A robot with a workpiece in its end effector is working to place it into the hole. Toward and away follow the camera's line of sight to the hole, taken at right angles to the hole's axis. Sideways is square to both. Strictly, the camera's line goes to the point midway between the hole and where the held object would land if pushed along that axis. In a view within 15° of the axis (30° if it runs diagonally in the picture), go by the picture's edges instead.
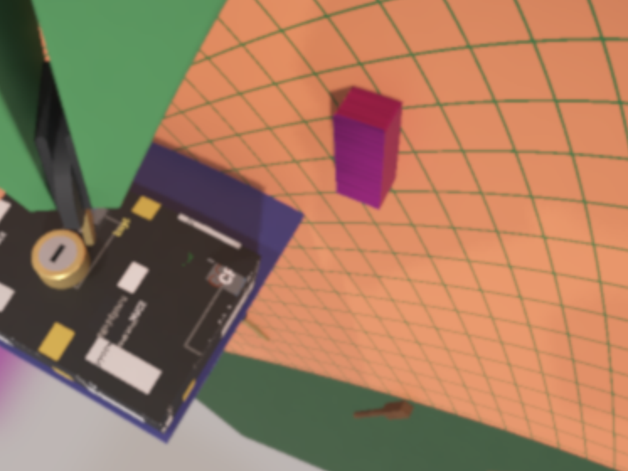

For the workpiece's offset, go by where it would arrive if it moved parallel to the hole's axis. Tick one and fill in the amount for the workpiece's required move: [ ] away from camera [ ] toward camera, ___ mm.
Away from camera, 19.1 mm
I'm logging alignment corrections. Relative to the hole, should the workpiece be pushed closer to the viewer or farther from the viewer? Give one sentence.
It should be pushed farther from the viewer.
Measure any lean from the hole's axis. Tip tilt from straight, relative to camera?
4° away from the camera.
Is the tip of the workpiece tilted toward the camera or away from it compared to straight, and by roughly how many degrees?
Away from the camera, 4°
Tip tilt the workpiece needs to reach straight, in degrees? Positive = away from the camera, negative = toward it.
-4°
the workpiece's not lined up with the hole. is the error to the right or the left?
to the right
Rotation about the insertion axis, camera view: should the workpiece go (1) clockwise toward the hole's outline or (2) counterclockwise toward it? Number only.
1
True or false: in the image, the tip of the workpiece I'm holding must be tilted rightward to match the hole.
True
